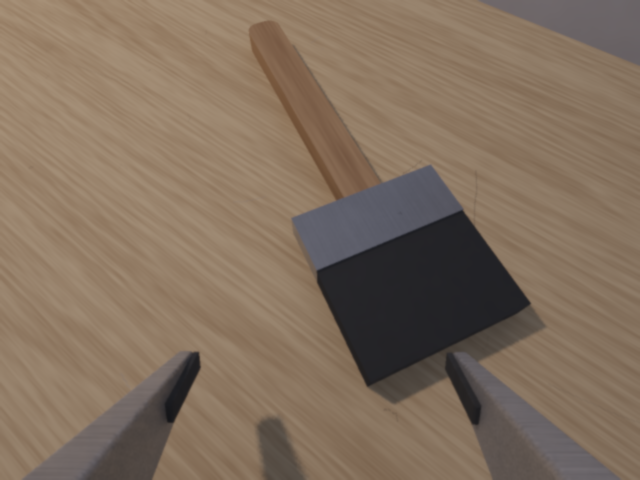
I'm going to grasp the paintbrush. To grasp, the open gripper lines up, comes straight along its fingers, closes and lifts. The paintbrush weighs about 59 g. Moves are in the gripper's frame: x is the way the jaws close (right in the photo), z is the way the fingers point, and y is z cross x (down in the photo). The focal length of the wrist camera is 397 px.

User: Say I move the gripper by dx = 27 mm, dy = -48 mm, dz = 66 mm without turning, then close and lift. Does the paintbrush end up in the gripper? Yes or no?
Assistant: No
